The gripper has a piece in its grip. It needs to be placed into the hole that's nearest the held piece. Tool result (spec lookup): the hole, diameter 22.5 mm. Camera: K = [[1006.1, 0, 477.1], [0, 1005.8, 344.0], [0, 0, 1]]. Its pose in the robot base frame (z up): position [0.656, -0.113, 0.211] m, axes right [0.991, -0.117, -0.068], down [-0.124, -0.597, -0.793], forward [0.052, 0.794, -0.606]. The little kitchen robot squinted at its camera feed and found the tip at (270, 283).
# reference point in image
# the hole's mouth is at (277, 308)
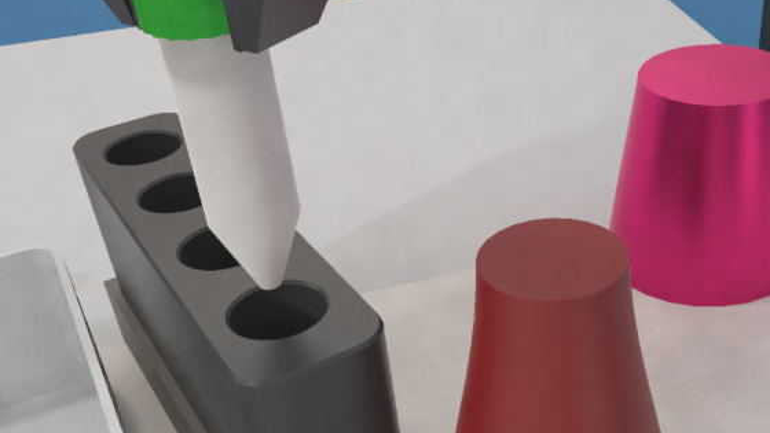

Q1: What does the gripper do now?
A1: It's lined up and straight, so slide it straight in.
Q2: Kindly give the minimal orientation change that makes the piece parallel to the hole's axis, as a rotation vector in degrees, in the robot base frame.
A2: [0, 0, 0]
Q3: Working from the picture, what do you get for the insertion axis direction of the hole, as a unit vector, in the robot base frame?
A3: [0.00, 0.00, -1.00]
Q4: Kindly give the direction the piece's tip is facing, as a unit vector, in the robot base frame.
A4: [0.00, 0.00, -1.00]
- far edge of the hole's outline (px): (271, 283)
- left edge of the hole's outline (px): (228, 319)
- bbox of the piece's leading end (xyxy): [259, 277, 281, 289]
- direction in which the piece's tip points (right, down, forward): [0.07, 0.79, 0.60]
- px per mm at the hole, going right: 4.4
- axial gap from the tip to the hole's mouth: 6.7 mm
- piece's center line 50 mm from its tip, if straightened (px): (221, 73)
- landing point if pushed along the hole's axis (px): (276, 307)
